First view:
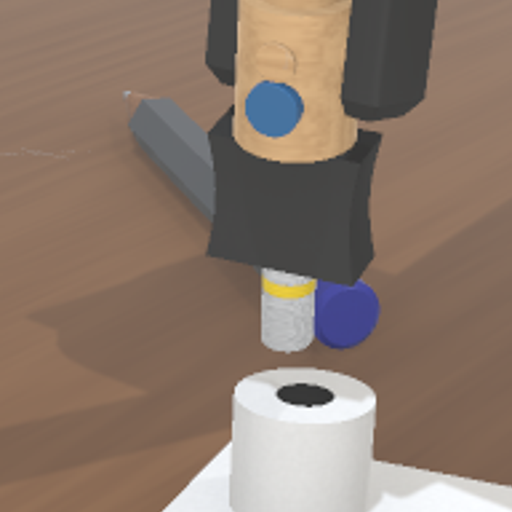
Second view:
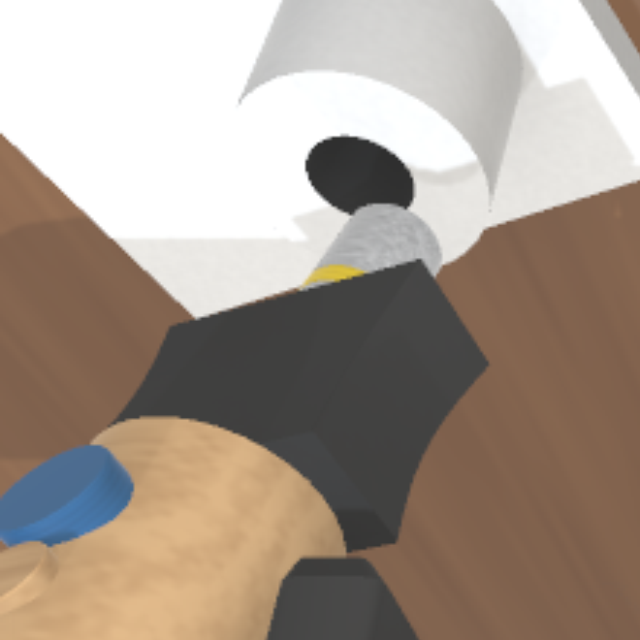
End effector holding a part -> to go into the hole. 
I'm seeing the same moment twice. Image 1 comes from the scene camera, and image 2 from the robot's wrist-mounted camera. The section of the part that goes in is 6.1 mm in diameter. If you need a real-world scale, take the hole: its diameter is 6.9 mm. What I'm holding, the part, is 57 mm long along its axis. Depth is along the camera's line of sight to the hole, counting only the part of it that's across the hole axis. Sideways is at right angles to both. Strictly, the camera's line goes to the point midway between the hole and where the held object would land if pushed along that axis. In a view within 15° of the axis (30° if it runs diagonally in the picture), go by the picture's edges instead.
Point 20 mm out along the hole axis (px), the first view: x=316, y=230
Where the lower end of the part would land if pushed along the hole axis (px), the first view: x=283, y=386
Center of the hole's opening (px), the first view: x=305, y=395
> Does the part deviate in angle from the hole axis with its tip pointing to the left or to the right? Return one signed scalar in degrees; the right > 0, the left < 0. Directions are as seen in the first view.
+0.9
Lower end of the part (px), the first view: x=286, y=338
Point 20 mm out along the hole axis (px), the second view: x=284, y=403
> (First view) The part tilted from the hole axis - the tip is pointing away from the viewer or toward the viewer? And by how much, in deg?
11.1 degrees away
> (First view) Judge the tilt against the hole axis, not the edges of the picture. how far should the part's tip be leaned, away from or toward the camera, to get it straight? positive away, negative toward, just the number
-11.1°
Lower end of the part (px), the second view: x=396, y=243
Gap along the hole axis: 0.0060 m
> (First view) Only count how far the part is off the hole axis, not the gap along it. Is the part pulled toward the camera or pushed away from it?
pushed
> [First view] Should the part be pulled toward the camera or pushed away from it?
pulled
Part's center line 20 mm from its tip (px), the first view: x=292, y=184
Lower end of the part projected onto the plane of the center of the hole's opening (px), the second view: x=414, y=182
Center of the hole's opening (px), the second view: x=360, y=178
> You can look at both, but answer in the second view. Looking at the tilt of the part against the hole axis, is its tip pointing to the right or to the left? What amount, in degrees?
9.9 degrees right
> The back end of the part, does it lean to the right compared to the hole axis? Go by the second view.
No
